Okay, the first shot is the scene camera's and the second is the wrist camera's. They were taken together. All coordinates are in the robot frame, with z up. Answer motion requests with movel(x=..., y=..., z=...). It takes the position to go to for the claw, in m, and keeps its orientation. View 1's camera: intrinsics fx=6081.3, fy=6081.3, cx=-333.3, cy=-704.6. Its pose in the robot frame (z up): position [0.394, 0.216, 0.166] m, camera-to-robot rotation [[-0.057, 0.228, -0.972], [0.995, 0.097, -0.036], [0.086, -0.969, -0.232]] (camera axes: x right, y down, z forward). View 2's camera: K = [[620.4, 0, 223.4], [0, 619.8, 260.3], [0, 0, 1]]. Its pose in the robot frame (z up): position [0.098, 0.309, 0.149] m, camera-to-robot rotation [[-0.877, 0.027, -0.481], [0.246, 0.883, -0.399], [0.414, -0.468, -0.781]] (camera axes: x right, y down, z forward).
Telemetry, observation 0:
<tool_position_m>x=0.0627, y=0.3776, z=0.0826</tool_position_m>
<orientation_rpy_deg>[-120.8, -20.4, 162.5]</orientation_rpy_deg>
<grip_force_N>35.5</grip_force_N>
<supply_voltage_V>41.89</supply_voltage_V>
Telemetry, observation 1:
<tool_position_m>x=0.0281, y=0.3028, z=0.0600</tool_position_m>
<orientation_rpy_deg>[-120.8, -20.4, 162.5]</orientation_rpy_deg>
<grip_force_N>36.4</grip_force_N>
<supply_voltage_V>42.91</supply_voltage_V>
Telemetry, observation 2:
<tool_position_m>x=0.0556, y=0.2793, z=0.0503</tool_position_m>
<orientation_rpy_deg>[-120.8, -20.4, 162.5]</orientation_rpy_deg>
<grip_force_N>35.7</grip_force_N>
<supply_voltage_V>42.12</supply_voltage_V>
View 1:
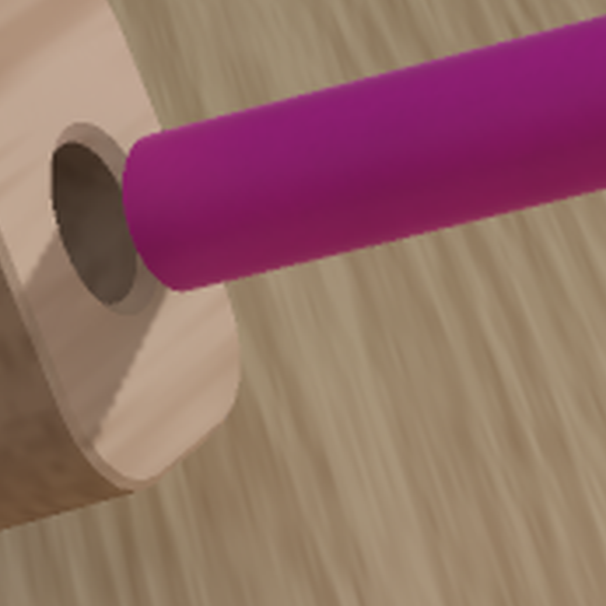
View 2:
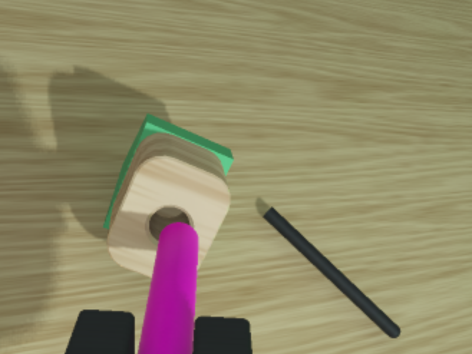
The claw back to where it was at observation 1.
movel(x=0.0281, y=0.3028, z=0.0600)
